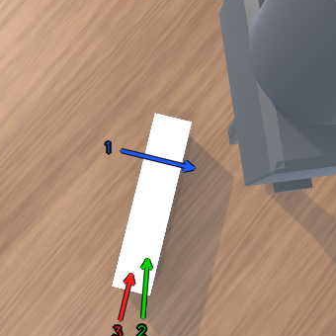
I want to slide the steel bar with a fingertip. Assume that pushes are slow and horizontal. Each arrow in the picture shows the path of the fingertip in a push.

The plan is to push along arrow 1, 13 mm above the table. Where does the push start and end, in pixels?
From [122, 150] to [192, 168]

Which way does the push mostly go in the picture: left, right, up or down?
right

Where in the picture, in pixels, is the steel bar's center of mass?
[151, 204]

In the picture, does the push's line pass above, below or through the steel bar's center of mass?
Above it

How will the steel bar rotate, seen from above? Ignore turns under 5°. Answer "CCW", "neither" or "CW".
CW
